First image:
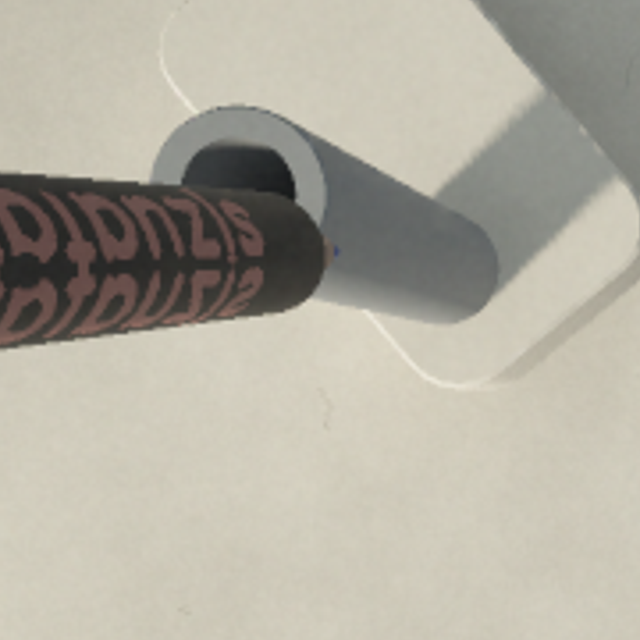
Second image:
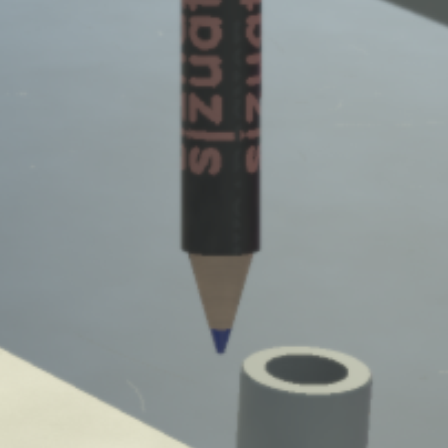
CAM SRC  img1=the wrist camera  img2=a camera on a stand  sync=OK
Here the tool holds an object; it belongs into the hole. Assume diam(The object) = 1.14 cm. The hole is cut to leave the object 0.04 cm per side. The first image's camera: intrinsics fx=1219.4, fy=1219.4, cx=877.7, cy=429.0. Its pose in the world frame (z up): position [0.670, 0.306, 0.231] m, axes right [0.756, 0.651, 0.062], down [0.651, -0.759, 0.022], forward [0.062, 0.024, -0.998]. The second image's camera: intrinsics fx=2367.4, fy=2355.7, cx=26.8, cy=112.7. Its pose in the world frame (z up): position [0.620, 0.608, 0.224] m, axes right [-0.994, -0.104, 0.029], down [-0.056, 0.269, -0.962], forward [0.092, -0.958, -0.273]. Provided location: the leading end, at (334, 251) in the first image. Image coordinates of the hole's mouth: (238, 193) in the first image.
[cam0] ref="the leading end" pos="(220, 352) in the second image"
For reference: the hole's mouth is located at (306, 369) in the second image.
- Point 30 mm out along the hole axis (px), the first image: (72, 131)
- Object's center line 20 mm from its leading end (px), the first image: (240, 253)
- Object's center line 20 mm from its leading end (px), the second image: (220, 217)
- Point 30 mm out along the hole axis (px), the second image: (319, 173)
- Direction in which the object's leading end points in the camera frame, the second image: [0.01, 0.99, 0.14]
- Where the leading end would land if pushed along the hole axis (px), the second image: (219, 369)
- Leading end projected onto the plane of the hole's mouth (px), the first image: (343, 254)

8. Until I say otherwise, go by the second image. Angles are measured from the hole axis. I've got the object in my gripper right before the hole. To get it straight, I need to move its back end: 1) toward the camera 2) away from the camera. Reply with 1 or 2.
1

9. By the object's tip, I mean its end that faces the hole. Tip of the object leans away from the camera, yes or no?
No

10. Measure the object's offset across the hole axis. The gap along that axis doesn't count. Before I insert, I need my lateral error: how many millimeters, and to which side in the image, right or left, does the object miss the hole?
13 mm, left

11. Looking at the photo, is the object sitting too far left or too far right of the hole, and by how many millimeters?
Too far left, 13 mm

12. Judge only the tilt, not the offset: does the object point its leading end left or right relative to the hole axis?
Right

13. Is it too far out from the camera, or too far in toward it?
Too far in toward the camera, 2 mm.

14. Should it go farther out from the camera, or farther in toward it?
Farther out from the camera, 2 mm.
